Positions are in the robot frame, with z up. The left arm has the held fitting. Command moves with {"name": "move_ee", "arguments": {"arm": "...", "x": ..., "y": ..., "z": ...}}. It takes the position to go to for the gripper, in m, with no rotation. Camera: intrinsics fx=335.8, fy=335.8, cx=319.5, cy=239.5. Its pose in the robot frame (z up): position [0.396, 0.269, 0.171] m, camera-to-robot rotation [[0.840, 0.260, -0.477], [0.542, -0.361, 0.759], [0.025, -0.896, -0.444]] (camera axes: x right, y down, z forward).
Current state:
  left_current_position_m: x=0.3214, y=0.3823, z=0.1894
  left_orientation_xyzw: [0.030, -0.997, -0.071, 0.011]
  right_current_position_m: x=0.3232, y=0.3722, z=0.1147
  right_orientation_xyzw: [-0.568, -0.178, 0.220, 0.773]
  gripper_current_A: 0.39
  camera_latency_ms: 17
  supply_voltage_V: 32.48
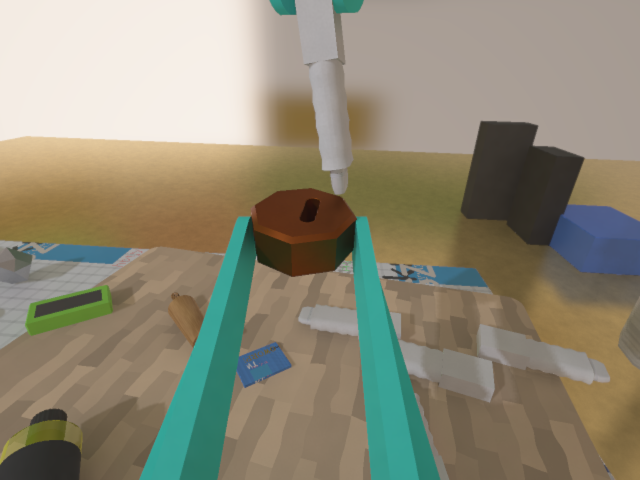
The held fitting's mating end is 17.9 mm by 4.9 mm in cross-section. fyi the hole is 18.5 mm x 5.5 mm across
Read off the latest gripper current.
0.39 A
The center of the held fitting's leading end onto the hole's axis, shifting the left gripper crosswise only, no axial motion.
{"name": "move_ee", "arguments": {"arm": "left", "x": 0.3175, "y": 0.3659, "z": 0.1877}}
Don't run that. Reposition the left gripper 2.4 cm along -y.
{"name": "move_ee", "arguments": {"arm": "left", "x": 0.3214, "y": 0.3583, "z": 0.1894}}
